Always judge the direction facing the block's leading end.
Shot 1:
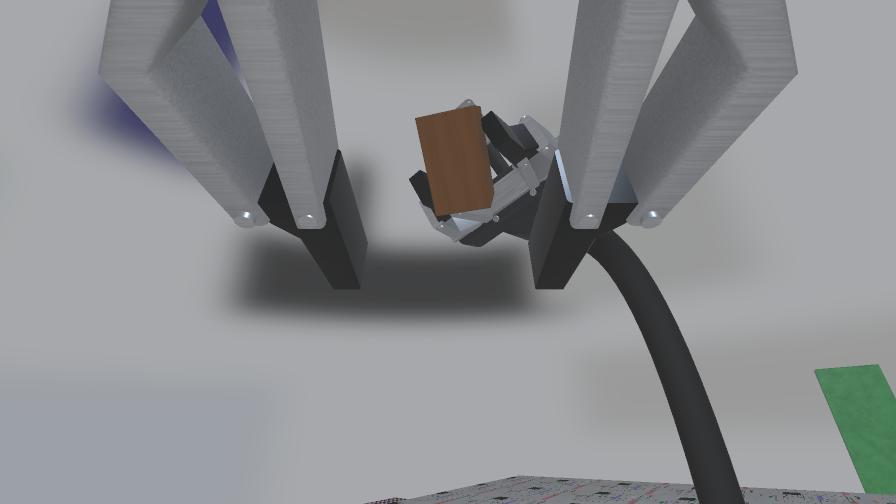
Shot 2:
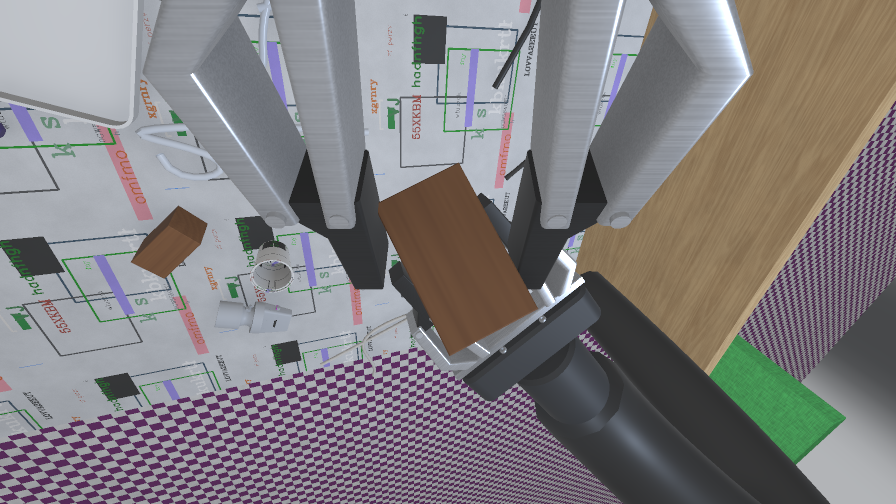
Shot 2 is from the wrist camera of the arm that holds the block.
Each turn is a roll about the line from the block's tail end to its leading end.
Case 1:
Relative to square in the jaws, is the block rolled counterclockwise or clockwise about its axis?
Clockwise
